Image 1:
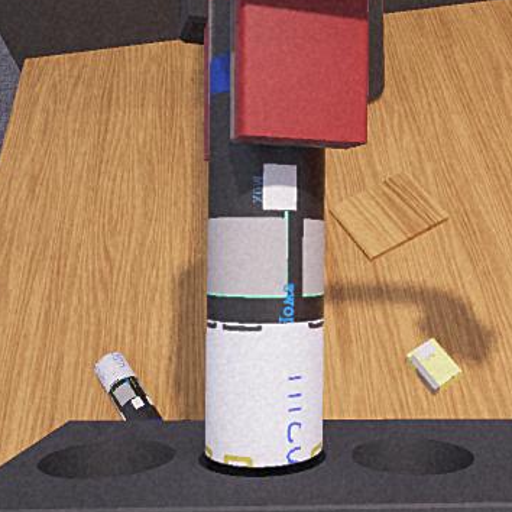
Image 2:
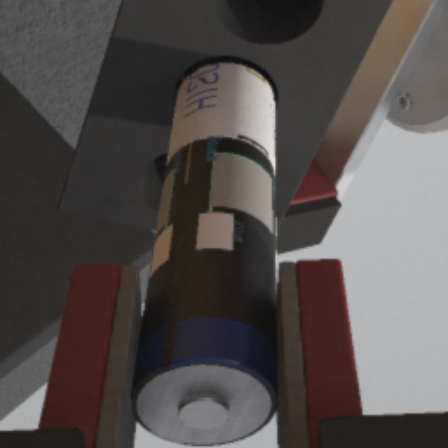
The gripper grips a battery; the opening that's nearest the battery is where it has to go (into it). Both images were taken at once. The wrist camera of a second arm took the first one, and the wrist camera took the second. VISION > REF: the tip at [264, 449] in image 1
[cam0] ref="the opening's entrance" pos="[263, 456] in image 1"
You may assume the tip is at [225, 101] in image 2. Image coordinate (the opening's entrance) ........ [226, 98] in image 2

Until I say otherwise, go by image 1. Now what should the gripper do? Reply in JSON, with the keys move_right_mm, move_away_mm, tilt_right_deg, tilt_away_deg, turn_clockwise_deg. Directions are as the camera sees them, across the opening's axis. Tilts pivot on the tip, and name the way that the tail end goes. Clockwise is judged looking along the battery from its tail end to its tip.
{"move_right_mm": -0.2, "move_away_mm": -0.1, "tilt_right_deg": 0, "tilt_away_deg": 0, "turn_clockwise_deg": 0}
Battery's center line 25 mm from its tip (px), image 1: [266, 312]
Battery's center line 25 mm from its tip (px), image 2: [220, 182]
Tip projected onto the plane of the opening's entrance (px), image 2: [226, 98]
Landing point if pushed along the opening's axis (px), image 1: [264, 456]
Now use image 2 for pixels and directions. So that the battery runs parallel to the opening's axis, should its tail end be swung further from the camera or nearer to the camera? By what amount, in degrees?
0 degrees
